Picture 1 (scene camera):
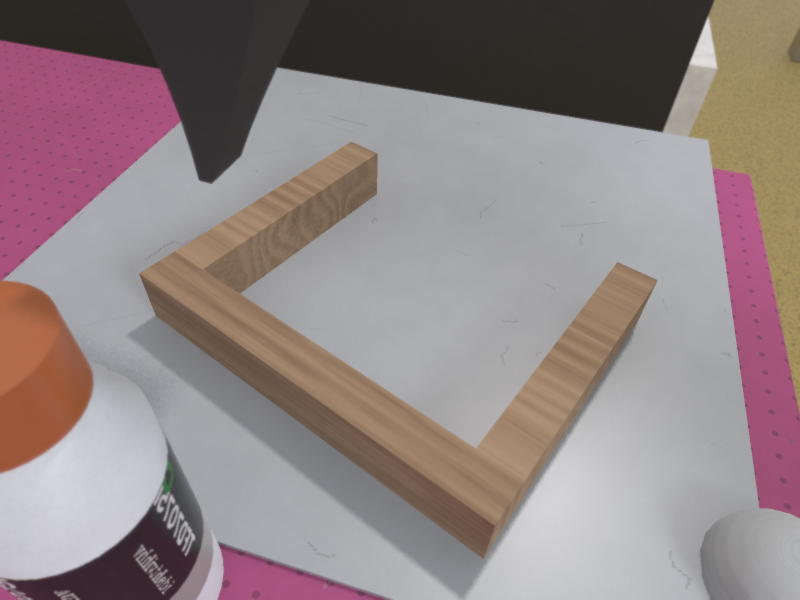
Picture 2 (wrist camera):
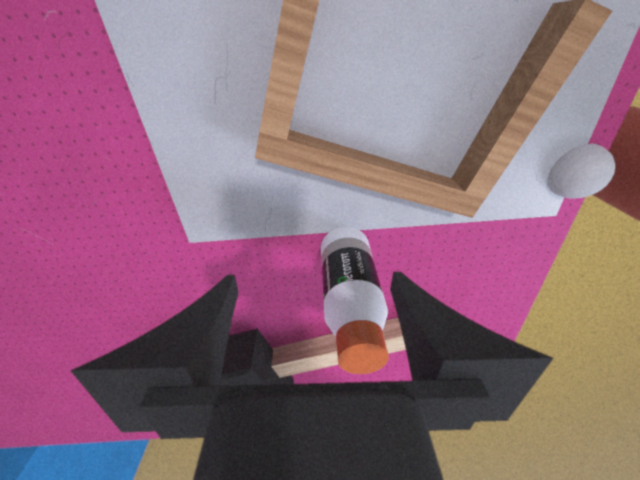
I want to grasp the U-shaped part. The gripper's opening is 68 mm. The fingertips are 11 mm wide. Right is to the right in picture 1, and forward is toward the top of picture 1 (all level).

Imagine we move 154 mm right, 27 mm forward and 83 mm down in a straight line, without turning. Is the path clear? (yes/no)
yes
